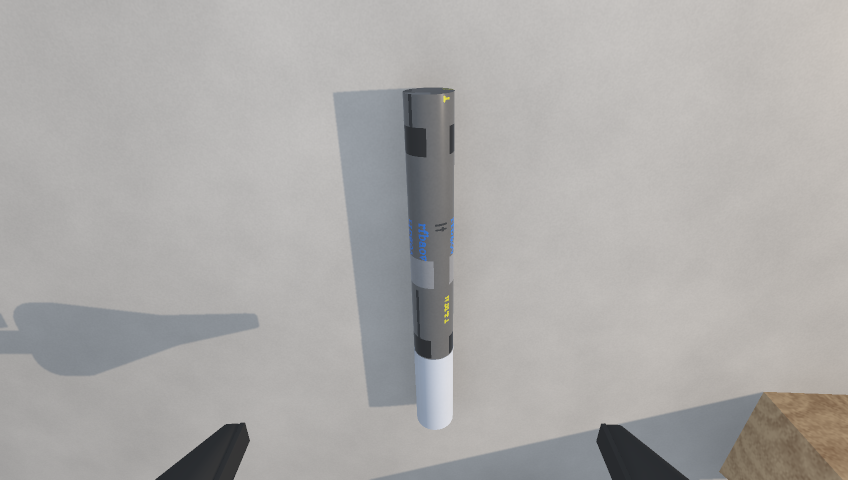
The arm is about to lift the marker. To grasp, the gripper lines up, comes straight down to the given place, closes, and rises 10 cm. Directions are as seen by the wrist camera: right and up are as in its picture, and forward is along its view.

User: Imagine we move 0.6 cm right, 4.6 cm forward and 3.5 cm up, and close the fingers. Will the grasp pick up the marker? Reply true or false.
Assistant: true

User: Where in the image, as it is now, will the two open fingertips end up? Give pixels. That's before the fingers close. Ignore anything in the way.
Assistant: (315, 283) and (564, 283)

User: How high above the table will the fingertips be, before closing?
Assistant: 0.9 cm
